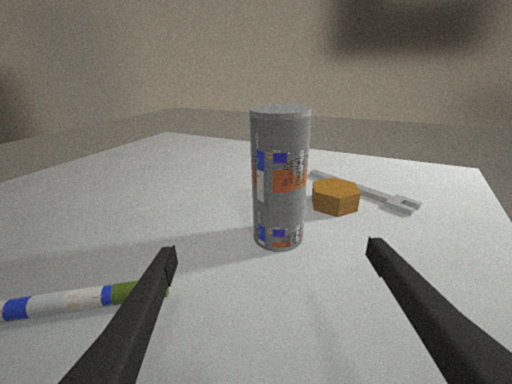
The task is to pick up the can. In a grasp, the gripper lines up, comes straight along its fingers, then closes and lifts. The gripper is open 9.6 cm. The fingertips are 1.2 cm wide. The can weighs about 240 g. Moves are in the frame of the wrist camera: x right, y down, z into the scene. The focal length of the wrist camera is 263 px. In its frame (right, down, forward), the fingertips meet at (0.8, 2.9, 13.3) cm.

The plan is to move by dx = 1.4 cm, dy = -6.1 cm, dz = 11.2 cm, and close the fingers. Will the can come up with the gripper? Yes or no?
Yes

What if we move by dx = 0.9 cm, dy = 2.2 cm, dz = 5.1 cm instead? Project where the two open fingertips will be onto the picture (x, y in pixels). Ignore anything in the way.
(211, 268) and (348, 262)

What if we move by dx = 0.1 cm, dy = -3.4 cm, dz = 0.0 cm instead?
(178, 186) and (368, 179)
